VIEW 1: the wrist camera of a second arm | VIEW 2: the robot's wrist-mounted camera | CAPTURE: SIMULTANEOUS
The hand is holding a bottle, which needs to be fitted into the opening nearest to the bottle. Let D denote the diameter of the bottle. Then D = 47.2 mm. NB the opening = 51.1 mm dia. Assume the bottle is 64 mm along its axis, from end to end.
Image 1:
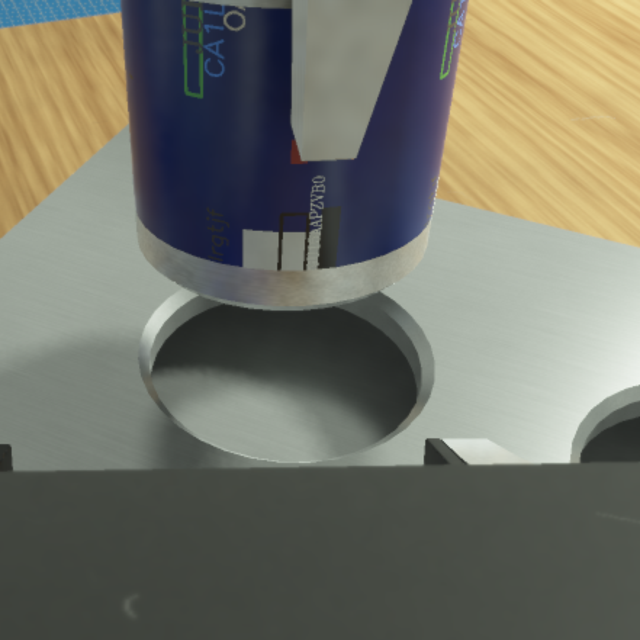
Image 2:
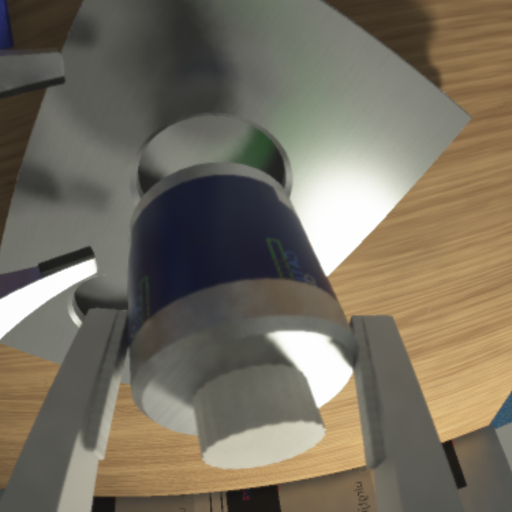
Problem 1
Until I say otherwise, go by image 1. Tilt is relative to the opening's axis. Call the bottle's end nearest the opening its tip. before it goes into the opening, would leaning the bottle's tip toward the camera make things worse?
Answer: yes

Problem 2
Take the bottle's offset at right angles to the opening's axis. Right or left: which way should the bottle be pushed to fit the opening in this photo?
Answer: It should be pushed to the right.

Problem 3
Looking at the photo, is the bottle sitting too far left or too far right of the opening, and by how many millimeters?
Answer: Too far left, 2.8 mm

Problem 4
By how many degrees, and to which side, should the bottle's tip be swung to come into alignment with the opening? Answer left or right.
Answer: 2 degrees, left

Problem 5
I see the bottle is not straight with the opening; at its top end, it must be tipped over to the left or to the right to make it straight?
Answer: It must be tipped to the right.
